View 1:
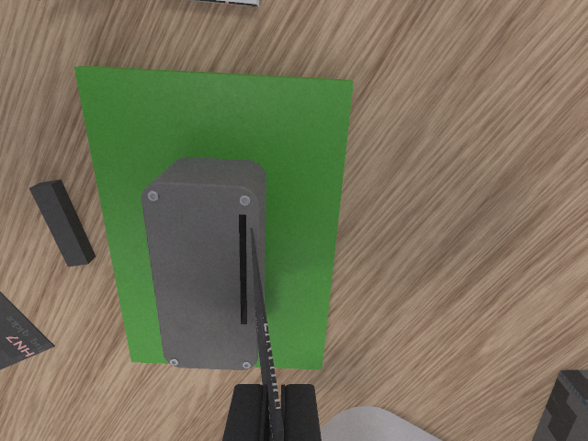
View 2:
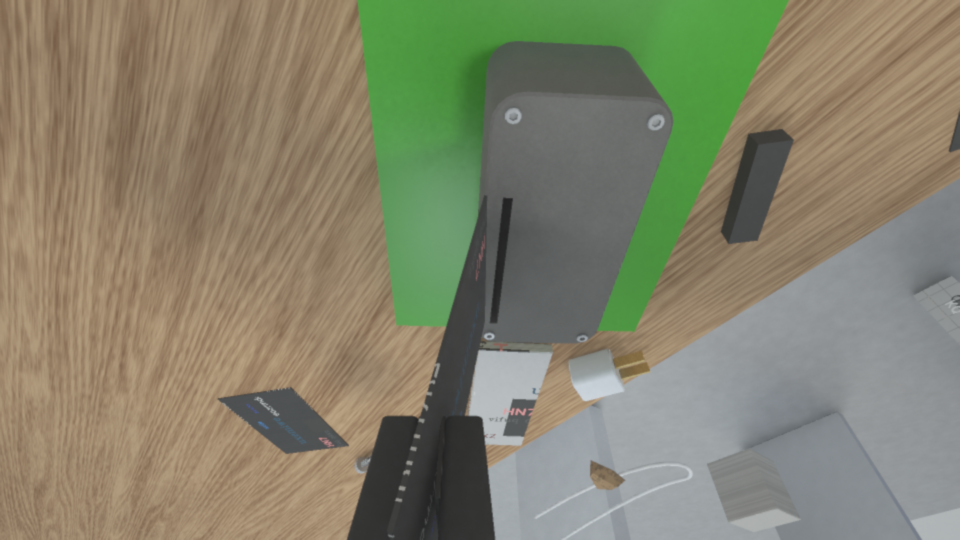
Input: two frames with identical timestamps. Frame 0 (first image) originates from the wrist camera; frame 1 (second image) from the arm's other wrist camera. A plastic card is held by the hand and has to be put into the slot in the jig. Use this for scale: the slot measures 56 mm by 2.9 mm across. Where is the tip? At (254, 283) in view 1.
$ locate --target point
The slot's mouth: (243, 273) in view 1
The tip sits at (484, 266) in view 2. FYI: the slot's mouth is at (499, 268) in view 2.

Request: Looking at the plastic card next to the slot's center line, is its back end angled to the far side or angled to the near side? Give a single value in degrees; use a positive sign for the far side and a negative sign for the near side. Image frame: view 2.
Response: -1

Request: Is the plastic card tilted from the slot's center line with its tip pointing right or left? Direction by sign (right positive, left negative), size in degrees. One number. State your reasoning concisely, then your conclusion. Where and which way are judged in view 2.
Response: Tip at (484, 266)
50 mm back along its center line: (451, 405)
If it were straight, that would be at (488, 409)
The difference has a component of 37.0 px left
At about 4.17 px/mm, that's 37.0 / 4.17 = 8.9 mm
Its back end leans asin(8.9 / 50) = 10° that way, so its tip points right
Answer: 10

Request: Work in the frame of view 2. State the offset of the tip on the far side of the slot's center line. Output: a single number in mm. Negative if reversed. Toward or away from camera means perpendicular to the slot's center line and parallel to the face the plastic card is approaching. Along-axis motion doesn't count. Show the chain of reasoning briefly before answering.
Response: View 2: tip at (484, 266), slot at (499, 268)
View 1: tip at (254, 283), slot at (243, 273)
Let g be the gap along the axis, d the offset away from view 2's camera, and s the offset to the right in view 2
s ≈ -4.8 mm
In view 2 it looks -1.1 mm out along the axis: 0.69 g + 0.72 d + 0.02 s = -1.1
In view 1 it looks 3.2 mm out along the axis: 0.56 g - 0.79 d + 0.26 s = 3.2
Solving: g = 2.5 mm, d = -3.8 mm
Answer: -3.8

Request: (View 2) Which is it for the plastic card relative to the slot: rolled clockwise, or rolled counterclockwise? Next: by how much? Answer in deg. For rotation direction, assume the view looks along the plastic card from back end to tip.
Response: counterclockwise, 3 deg

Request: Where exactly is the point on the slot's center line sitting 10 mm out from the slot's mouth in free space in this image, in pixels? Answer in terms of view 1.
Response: (239, 287)

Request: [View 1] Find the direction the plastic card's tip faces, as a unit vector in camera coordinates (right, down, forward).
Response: [-0.17, -0.42, 0.89]

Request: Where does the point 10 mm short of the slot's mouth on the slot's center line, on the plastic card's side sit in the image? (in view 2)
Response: (501, 290)

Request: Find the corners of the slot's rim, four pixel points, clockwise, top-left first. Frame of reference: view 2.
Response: (502, 197), (513, 198), (497, 323), (489, 323)

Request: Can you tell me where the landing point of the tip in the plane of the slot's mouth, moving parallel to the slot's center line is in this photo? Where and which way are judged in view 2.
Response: (484, 260)

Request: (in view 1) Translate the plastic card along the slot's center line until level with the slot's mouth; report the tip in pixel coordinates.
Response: (255, 280)

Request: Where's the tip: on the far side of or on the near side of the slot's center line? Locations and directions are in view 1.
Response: far side

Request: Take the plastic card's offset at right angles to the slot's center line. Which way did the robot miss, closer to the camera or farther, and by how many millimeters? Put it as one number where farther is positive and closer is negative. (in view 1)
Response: +2.3 mm
